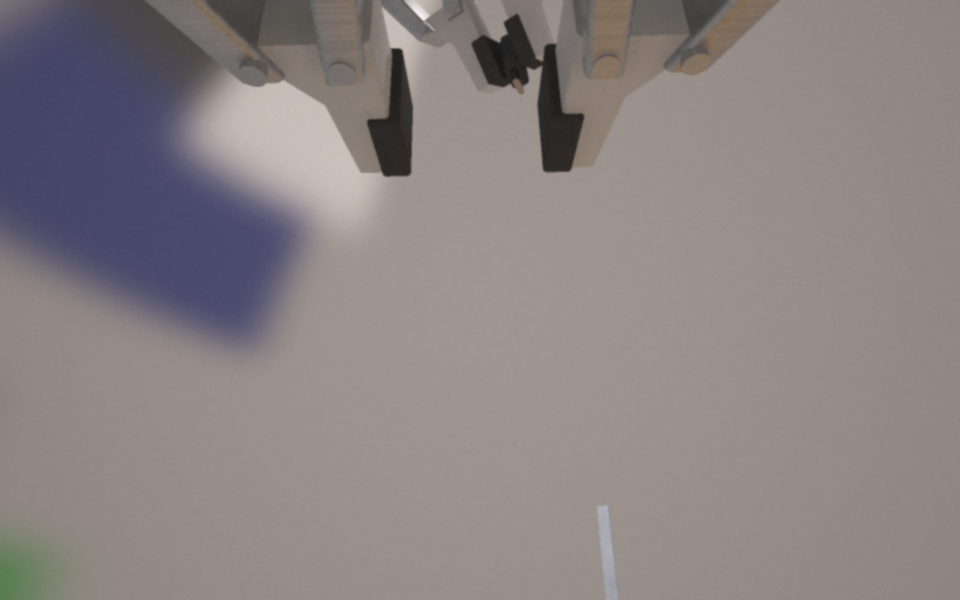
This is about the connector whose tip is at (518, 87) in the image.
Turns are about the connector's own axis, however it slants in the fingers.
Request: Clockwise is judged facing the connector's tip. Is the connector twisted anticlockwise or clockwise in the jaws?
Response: Clockwise
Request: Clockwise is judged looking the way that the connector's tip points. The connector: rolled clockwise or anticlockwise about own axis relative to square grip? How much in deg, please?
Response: Anticlockwise, 6°
